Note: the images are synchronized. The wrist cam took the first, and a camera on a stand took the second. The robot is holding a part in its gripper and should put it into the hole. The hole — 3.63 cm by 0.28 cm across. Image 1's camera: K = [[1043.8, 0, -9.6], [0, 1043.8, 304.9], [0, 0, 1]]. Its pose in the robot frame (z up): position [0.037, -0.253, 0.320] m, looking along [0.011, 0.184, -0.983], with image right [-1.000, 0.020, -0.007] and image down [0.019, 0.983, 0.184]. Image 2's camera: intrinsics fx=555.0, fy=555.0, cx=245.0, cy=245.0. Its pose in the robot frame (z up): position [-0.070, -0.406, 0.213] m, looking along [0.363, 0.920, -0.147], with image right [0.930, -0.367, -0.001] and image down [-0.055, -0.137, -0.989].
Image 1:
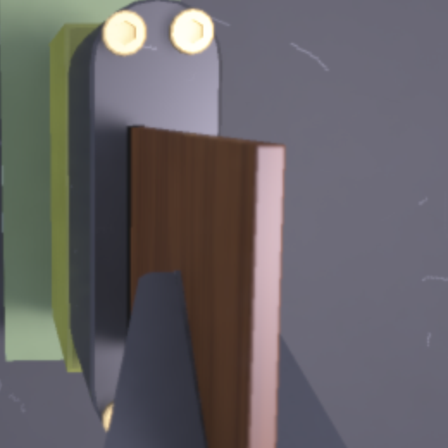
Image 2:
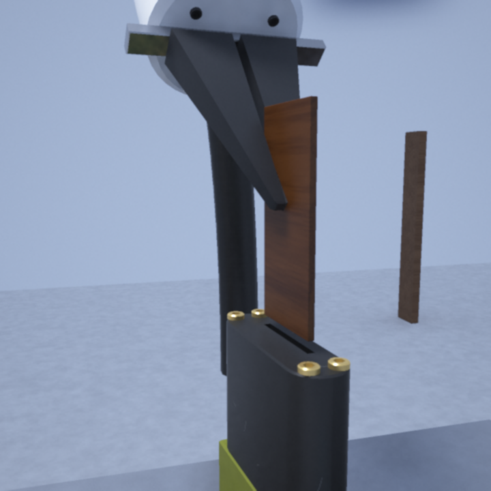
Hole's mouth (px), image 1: x=135, y=238
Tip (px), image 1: x=138, y=241
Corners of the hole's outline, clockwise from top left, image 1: x=127, y=125, x=144, y=125, x=143, y=347, x=126, y=348
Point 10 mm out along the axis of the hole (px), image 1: x=143, y=246
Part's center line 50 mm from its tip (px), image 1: x=199, y=298
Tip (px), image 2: x=287, y=326
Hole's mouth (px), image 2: x=287, y=337
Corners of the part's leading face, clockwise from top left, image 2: x=264, y=314, x=269, y=314, x=314, y=340, x=307, y=341
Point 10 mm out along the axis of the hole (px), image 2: x=287, y=310
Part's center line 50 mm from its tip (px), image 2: x=288, y=186
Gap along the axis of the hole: 4.0 mm
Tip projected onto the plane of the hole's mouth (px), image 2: x=287, y=337
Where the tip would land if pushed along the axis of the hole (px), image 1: x=135, y=238
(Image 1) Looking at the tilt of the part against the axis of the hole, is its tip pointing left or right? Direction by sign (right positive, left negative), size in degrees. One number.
-0.2
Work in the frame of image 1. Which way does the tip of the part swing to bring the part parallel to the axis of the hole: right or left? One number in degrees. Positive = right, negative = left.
0.2
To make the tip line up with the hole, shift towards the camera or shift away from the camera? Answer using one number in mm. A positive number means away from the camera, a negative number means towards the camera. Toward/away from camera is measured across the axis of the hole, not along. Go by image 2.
0.0
